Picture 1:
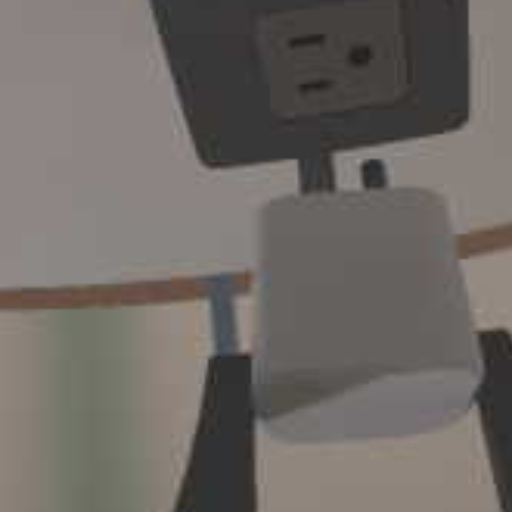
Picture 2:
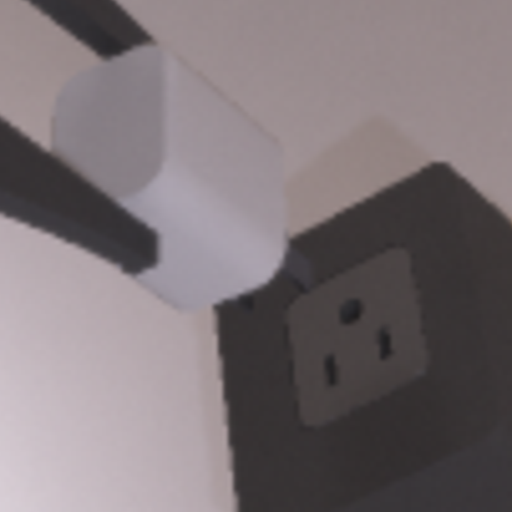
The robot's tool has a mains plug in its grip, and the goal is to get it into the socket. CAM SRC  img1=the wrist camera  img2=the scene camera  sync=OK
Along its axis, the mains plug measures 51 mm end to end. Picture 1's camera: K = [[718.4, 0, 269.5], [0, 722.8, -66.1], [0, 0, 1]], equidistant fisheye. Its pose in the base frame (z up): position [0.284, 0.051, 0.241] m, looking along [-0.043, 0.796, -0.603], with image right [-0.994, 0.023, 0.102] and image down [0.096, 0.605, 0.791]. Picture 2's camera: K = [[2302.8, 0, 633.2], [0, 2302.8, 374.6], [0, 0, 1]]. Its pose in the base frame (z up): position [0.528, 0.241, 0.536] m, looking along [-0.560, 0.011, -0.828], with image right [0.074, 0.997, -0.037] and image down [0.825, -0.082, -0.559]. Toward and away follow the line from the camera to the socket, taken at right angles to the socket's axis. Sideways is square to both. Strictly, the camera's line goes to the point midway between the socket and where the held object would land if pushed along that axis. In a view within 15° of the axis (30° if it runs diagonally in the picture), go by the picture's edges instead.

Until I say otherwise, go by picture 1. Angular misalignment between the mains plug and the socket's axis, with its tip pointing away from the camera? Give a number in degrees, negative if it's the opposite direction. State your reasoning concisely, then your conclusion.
If it were straight, the mains plug would be seen about 45° from end-on
It's seen about 47° from end-on
Its tail end leans 47 - 45 = 2° away from the camera, so its tip points toward the camera
Answer: -2
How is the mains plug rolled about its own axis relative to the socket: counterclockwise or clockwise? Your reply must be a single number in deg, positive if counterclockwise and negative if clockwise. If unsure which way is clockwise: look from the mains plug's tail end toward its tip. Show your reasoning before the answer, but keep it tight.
Across its tip, its midline runs from (298, 169) to (384, 164)
Matched to the socket, that would run from (299, 173) to (384, 161)
So it's rolled about 7° clockwise
Answer: -7
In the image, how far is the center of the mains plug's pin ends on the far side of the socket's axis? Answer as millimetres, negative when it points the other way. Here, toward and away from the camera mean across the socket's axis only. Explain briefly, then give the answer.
Picture 1: tip at (341, 167), socket at (334, 60)
Picture 2: tip at (280, 266), socket at (354, 335)
Let g be the gap along the axis, d the offset away from picture 1's camera, and s the offset to the right in picture 1
s ≈ -2.0 mm
In picture 1 it looks 20.5 mm out along the axis: 0.59 g + 0.8 d + 0.01 s = 20.5
In picture 2 it looks 18.5 mm out along the axis: 0.71 g - 0.39 d + 0.58 s = 18.5
Solving: g = 29.7 mm, d = 3.7 mm
Answer: 3.7
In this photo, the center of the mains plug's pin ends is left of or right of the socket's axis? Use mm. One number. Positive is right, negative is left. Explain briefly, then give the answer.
Tip at (341, 167), socket at (334, 60)
Gap along the axis ≈ 29.6 mm
Pushed straight in, it lands at (327, 74)
Its miss has a component of 9.0 px left
Scale that way ≈ 4.51 px/mm
Offset = 9.0 / 4.51 = 2.0 mm
Answer: -2.0
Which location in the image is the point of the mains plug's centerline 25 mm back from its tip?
(353, 274)
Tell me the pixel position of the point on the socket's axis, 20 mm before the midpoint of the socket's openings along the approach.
(344, 119)
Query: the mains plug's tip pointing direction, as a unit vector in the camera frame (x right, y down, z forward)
[-0.01, -0.47, 0.88]
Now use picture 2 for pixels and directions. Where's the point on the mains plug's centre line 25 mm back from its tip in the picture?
(199, 203)
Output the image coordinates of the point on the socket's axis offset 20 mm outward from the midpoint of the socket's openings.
(293, 289)
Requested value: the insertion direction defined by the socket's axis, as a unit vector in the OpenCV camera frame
[0.48, 0.42, 0.77]
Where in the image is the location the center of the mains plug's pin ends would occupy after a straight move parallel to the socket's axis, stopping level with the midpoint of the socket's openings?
(371, 335)
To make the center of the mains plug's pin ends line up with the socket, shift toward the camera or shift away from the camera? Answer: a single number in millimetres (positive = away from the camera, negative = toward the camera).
3.7
